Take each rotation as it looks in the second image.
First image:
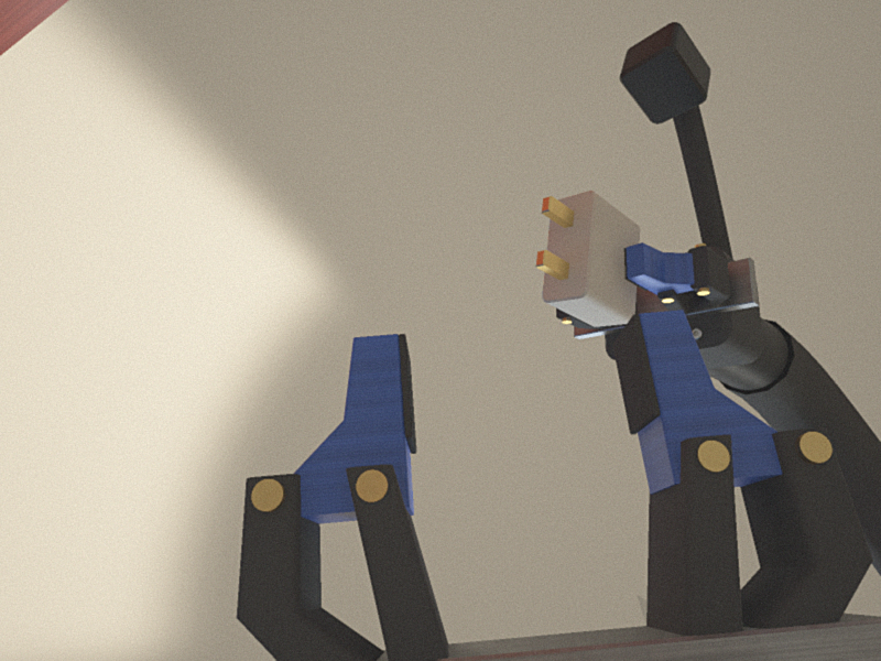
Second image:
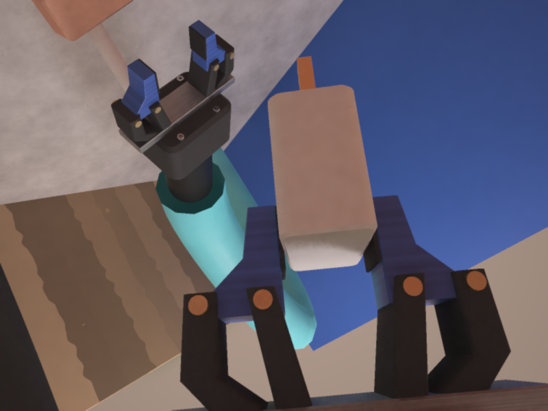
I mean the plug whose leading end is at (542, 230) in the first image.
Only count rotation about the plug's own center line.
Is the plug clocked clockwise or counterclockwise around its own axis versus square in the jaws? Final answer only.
counterclockwise
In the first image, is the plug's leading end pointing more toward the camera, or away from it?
toward
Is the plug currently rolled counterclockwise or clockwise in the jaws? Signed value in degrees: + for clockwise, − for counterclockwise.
-5
